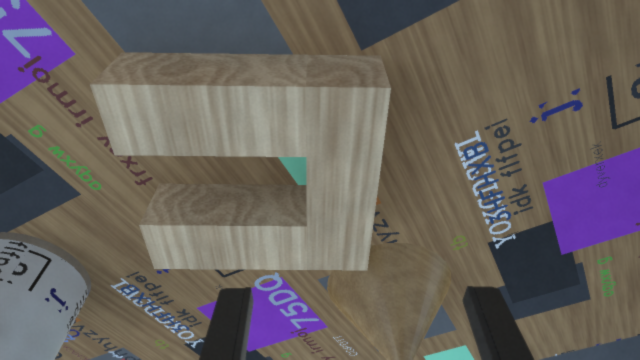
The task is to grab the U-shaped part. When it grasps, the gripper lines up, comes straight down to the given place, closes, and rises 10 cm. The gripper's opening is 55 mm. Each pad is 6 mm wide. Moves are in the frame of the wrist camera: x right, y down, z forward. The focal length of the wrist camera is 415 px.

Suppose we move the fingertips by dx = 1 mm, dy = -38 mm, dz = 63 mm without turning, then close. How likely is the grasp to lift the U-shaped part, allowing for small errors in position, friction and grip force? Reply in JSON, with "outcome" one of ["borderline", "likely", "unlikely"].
{"outcome": "likely"}

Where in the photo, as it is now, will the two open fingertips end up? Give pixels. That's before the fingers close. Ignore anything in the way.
[278, 159] and [412, 158]

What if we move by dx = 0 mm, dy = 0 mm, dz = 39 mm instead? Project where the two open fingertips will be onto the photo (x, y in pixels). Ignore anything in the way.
[270, 263] and [425, 262]

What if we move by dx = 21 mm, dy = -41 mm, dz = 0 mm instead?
[333, 136] and [545, 135]

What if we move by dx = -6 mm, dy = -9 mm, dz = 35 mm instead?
[253, 238] and [412, 237]
